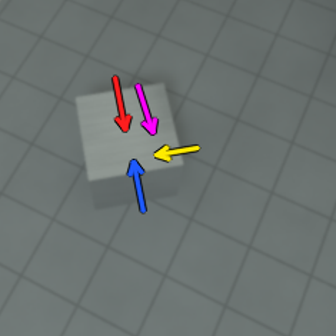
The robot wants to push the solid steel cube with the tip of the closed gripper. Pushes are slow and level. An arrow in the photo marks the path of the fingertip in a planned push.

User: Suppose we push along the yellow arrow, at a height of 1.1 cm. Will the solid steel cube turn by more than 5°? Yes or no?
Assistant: No
